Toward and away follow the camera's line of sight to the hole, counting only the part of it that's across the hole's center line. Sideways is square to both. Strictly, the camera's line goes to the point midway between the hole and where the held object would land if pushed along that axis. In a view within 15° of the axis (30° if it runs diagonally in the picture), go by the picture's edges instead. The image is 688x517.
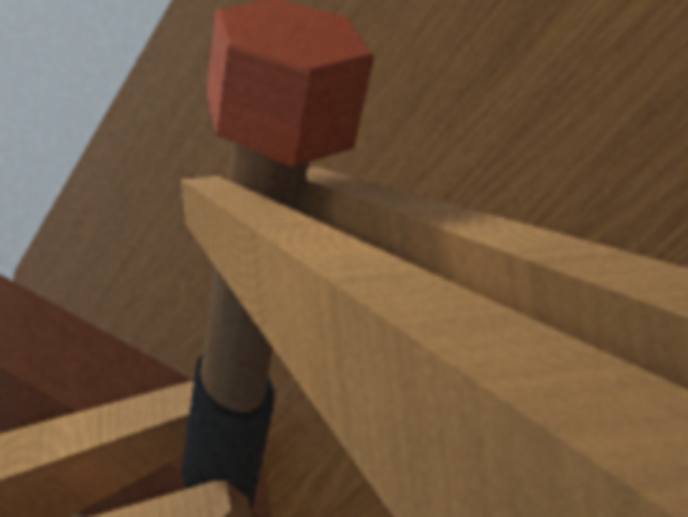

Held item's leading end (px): (232, 382)
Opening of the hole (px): (234, 382)
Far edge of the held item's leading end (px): (236, 357)
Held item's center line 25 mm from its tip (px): (246, 294)
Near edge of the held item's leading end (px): (227, 408)
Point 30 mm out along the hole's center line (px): (252, 278)
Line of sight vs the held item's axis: 37.5°
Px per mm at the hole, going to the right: 5.6
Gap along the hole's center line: 1.7 mm
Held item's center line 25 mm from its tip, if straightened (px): (246, 295)
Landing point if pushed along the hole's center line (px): (231, 387)
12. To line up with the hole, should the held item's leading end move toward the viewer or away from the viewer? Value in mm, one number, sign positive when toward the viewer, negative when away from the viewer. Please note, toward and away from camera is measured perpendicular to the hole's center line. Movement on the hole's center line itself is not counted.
-1.4
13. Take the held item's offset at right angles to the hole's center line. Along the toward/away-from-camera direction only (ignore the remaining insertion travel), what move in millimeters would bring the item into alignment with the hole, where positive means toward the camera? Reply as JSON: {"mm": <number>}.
{"mm": -1.4}
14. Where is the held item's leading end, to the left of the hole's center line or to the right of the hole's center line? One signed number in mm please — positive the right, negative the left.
-0.4
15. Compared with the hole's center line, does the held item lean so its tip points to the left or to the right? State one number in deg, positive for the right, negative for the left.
0.1
